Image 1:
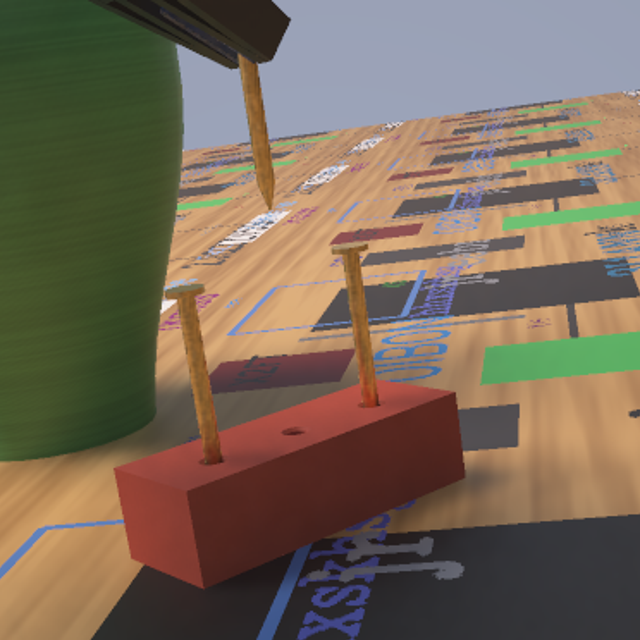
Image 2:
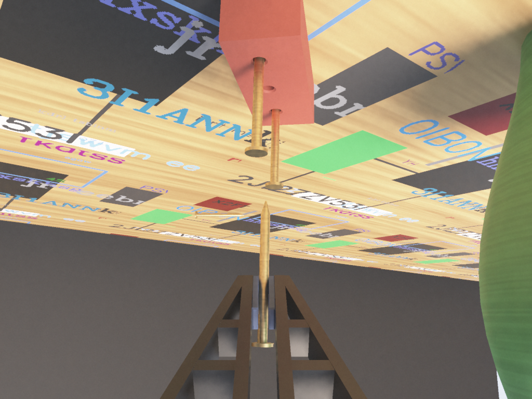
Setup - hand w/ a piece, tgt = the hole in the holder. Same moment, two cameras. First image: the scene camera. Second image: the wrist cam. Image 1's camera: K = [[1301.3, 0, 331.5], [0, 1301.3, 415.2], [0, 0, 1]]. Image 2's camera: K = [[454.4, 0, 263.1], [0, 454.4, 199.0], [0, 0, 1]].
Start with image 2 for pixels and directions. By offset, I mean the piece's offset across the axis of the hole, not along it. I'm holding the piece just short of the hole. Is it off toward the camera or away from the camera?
It's off away from the camera.

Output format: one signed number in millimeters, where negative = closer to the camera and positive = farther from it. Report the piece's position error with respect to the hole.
2

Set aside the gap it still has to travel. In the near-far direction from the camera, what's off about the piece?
It's too far from the camera.
